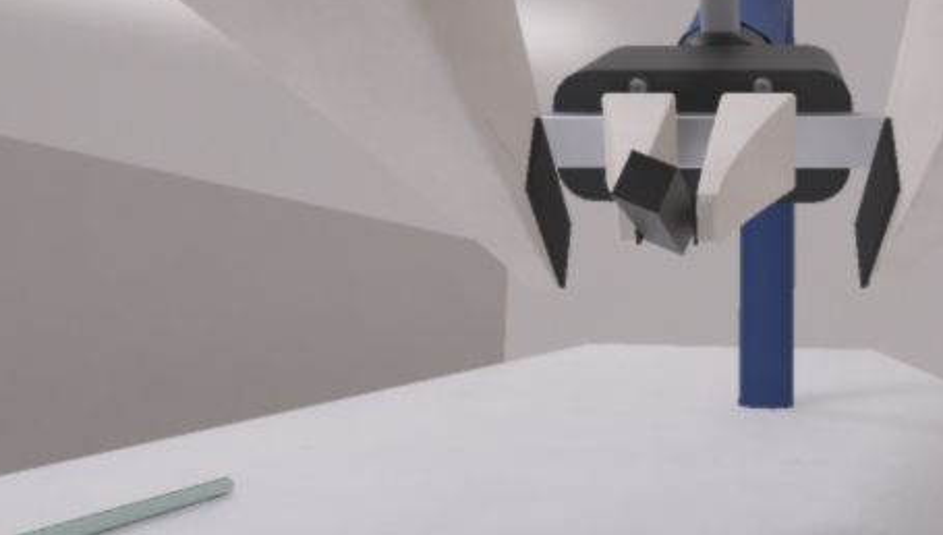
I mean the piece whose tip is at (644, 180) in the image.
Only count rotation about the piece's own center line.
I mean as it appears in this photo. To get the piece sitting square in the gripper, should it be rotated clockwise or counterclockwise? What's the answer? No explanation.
Counterclockwise
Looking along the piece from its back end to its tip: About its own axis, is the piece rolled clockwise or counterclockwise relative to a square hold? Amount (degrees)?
22° counterclockwise
